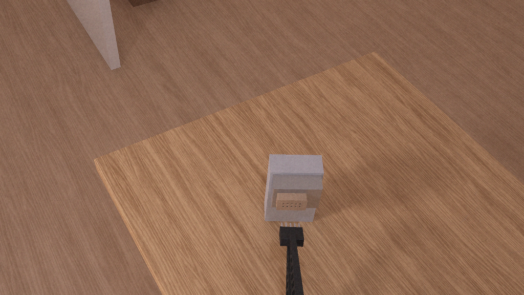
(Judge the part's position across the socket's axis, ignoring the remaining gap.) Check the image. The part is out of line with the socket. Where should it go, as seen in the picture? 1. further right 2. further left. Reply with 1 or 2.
1

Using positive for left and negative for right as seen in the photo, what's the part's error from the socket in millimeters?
+3.8 mm

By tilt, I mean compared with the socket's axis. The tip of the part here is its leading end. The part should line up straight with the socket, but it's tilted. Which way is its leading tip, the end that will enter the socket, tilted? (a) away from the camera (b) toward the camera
a

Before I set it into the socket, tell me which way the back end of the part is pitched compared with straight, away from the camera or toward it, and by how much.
Toward the camera by 16.8°
